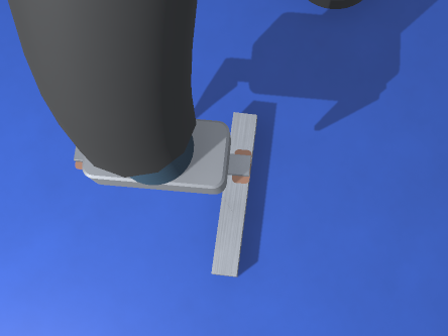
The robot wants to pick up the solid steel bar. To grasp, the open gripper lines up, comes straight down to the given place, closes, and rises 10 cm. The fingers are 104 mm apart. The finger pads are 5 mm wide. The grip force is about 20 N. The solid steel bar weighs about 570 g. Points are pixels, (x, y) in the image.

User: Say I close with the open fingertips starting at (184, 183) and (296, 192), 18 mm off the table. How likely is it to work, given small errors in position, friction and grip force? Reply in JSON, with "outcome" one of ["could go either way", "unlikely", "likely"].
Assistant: {"outcome": "likely"}
